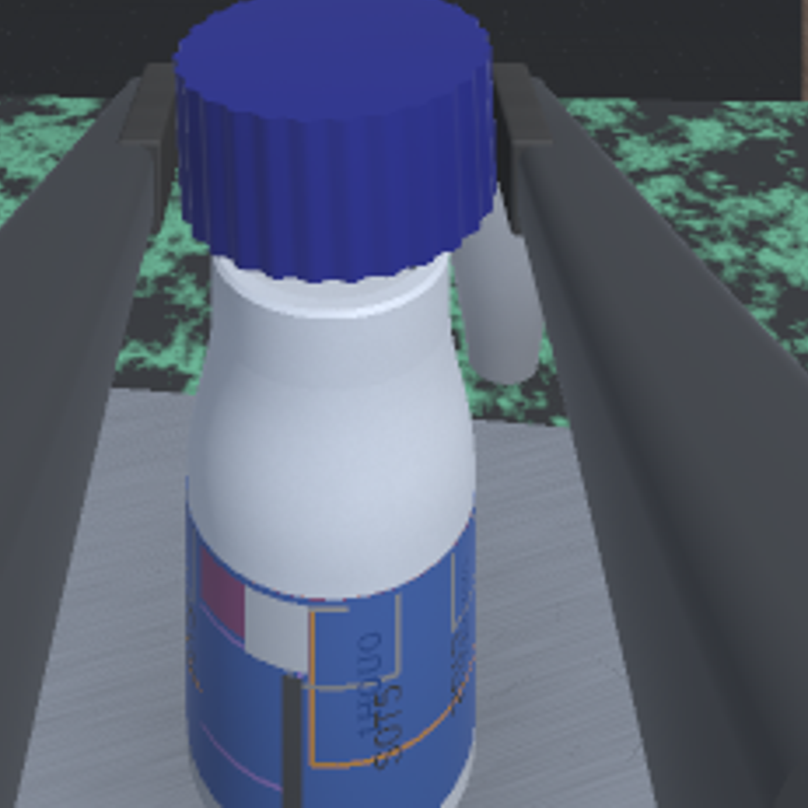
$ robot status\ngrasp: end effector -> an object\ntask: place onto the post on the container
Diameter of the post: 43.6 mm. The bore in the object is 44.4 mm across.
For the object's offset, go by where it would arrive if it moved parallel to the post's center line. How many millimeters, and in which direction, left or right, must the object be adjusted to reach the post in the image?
1.3 mm, left
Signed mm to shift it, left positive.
1.3 mm
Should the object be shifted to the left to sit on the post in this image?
Yes
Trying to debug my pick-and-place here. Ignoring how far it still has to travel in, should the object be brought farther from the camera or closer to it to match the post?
Farther
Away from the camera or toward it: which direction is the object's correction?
Away from the camera.
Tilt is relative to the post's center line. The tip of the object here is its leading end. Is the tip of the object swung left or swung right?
It's swung right.
